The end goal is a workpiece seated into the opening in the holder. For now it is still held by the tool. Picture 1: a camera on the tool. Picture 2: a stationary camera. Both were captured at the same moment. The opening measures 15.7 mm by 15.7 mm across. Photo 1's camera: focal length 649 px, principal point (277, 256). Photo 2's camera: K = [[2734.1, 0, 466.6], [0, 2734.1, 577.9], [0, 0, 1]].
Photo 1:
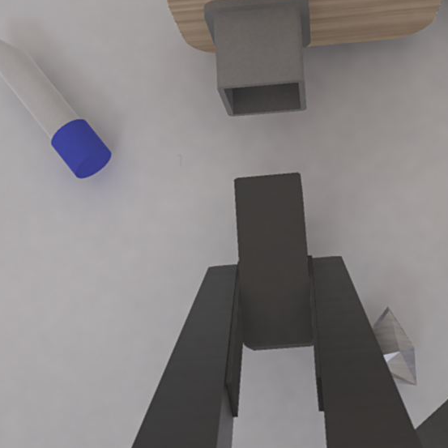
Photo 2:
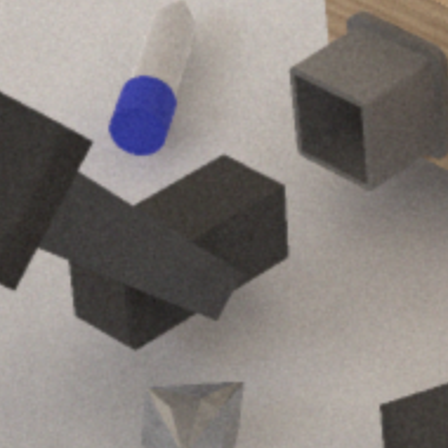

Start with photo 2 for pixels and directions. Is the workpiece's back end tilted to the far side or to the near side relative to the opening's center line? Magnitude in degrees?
Near side, 3°
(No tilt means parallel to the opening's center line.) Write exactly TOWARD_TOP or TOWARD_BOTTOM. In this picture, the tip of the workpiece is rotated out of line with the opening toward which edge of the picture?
TOWARD_BOTTOM
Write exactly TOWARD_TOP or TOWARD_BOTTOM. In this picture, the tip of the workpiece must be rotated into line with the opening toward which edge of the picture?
TOWARD_TOP
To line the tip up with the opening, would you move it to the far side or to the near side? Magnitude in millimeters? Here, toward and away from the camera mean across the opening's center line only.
Near side, 4.0 mm
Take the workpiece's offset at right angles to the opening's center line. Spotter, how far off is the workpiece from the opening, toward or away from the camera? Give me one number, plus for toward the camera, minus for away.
-4.0 mm
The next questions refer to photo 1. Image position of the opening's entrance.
(264, 99)
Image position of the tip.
(269, 184)
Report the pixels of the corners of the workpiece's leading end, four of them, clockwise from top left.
(236, 177), (297, 172), (300, 190), (244, 195)
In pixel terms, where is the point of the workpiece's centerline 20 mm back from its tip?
(275, 272)
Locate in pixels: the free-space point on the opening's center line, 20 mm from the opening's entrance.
(269, 188)
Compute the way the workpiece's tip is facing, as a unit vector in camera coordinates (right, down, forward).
[-0.07, -0.98, 0.20]
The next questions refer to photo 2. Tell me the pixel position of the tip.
(258, 204)
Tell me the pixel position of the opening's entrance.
(331, 129)
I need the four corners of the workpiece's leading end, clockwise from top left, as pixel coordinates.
(229, 156), (285, 185), (288, 251), (233, 222)
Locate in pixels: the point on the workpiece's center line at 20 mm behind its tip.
(172, 255)
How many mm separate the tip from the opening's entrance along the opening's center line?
17.7 mm
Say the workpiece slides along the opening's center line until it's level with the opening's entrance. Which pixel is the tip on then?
(332, 156)
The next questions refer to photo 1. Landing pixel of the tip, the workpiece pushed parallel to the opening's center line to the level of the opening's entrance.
(265, 108)
